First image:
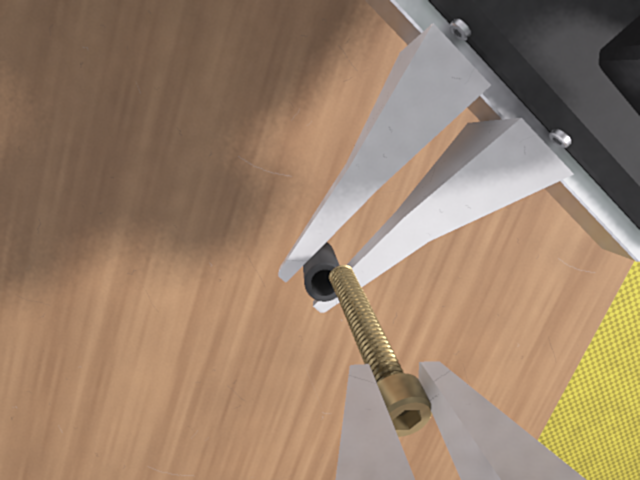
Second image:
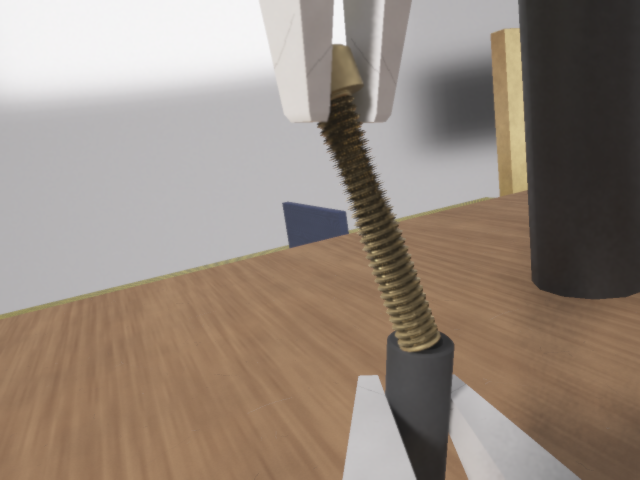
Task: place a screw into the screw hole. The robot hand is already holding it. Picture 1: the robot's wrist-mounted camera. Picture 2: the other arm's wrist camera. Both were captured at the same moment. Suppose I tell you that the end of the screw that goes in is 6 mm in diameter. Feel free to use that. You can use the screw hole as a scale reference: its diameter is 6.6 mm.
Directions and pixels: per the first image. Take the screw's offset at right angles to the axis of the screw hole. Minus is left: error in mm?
4.3 mm

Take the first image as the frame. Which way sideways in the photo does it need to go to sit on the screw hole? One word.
left

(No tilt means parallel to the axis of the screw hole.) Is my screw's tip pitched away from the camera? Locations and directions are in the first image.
No.

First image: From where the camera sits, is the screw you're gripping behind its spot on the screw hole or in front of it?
In front

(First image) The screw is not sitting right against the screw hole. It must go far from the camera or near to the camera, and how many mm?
Far from the camera, by 1.2 mm.

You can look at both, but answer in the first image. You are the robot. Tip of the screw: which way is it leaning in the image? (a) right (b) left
b
